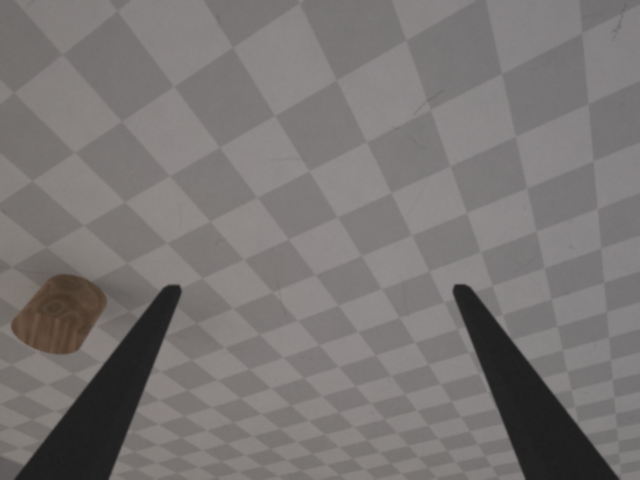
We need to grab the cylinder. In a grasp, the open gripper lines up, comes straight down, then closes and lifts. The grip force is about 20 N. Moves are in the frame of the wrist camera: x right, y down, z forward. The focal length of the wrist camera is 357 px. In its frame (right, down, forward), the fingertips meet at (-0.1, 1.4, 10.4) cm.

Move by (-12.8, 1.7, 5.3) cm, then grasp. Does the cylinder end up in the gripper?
Yes.

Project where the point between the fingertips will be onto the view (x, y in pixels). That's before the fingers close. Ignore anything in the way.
(26, 309)

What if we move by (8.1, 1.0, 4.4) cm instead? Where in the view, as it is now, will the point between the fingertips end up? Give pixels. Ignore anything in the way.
(512, 298)

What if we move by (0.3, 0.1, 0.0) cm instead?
(327, 290)

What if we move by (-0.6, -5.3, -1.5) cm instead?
(292, 83)

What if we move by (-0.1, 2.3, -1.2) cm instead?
(311, 382)

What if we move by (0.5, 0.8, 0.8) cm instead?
(334, 311)
